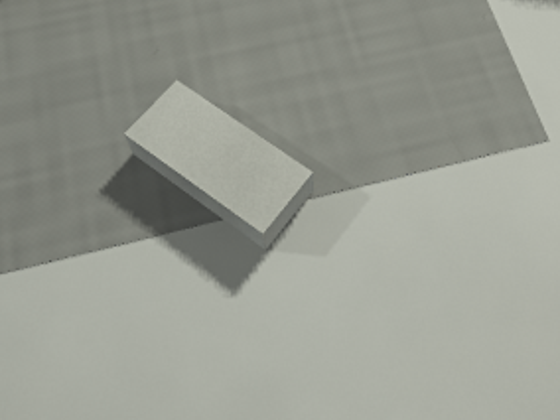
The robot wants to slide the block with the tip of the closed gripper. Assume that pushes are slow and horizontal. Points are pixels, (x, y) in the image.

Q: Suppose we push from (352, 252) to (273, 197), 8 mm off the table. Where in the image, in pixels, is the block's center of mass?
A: (219, 162)

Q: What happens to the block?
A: It slides along with almost no turn.
